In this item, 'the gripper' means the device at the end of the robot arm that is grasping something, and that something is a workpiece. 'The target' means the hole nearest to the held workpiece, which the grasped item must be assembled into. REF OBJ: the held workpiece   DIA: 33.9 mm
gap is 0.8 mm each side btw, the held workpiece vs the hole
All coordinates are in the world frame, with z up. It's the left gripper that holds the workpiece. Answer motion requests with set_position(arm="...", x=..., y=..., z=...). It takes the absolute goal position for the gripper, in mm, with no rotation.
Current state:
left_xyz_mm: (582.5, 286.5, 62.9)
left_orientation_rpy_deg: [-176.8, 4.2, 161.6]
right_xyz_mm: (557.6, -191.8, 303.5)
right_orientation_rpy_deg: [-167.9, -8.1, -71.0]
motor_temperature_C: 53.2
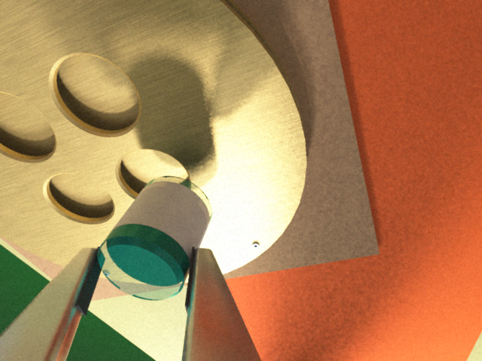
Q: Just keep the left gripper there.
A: set_position(arm="left", x=582.5, y=286.5, z=62.9)
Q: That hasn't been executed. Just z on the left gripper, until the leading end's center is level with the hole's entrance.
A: set_position(arm="left", x=582.5, y=286.5, z=49.8)
